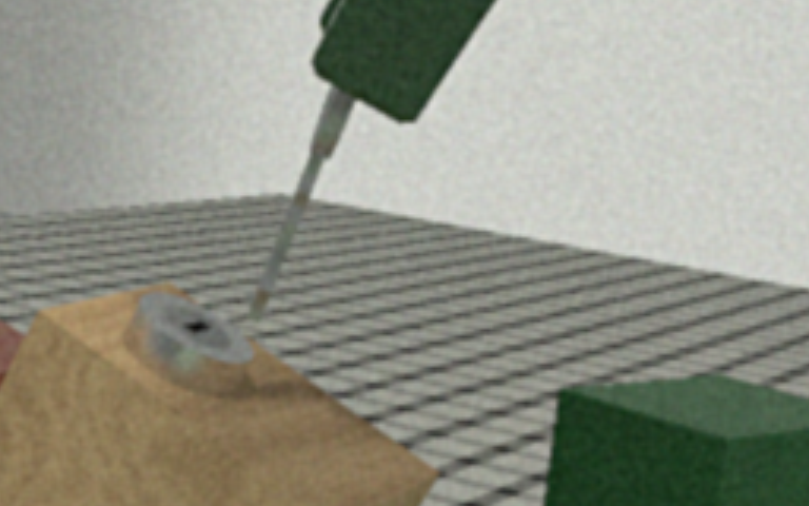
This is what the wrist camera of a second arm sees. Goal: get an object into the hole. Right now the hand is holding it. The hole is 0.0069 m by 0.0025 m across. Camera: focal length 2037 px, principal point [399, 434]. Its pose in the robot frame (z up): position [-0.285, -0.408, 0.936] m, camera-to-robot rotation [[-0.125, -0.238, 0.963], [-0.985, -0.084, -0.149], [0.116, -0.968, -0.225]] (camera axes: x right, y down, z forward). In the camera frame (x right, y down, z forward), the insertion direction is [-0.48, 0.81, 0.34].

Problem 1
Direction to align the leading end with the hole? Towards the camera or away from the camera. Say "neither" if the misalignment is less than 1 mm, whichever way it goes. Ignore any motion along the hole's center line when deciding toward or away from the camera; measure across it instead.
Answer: away

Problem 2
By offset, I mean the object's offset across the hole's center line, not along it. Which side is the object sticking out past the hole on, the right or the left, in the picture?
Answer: right

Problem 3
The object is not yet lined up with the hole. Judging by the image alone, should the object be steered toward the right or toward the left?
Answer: Toward the left

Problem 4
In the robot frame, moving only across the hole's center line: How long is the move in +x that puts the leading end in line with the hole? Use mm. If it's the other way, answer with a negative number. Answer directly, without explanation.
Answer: +4

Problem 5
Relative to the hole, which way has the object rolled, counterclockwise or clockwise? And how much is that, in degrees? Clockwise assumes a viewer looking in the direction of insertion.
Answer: Hard to tell from this view: somewhere between 3° counterclockwise and 40° counterclockwise. I'd look again from closer, or from another side.

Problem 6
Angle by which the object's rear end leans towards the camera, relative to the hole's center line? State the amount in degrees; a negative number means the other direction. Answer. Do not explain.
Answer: -2

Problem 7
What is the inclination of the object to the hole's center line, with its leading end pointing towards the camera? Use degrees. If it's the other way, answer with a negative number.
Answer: +2

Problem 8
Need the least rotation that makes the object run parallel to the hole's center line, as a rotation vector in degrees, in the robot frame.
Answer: [6, -3, 0]

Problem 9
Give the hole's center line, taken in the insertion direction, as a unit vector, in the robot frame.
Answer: [0.19, 0.35, -0.92]

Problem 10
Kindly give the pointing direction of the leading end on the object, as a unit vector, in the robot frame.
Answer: [0.14, 0.25, -0.96]

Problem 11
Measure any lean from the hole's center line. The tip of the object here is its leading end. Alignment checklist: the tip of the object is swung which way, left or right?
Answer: right
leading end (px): [253, 318]
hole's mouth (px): [197, 327]
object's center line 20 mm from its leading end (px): [297, 206]
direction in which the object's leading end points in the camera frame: [-0.38, 0.87, 0.32]
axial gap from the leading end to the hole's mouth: 7 mm
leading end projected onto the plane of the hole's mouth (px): [233, 353]
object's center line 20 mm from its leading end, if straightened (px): [309, 214]
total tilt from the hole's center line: 7°
